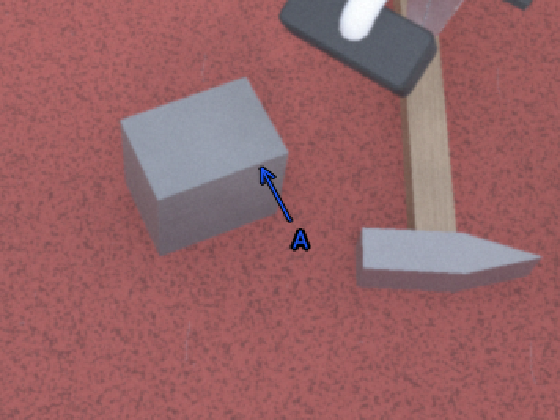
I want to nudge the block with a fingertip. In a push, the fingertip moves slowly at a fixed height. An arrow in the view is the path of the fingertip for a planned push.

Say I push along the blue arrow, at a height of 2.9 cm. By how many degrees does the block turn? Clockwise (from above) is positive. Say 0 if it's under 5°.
-30
